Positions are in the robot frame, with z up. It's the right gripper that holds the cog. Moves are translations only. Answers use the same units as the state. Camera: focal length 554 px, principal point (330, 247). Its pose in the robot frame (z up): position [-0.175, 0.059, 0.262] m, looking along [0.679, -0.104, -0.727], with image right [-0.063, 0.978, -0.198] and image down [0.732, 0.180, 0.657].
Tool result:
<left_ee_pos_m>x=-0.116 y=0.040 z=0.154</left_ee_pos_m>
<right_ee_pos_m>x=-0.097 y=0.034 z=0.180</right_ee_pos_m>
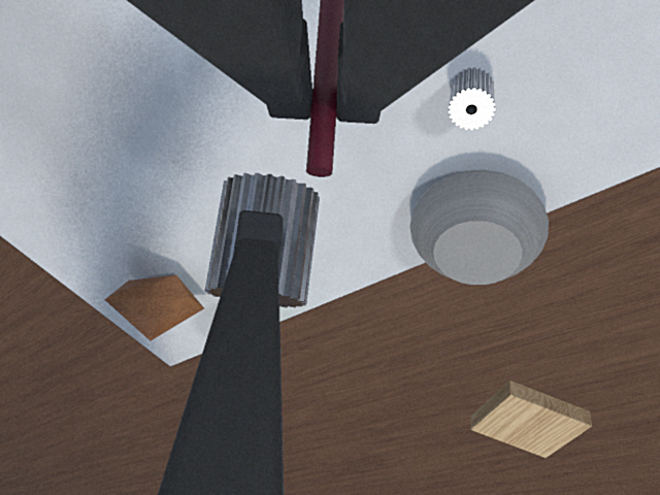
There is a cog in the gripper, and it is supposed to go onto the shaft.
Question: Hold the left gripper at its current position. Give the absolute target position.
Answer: x=-0.116 y=0.040 z=0.154
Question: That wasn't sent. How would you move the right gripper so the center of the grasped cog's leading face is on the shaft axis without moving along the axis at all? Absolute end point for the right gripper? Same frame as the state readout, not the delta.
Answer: x=-0.101 y=0.044 z=0.181
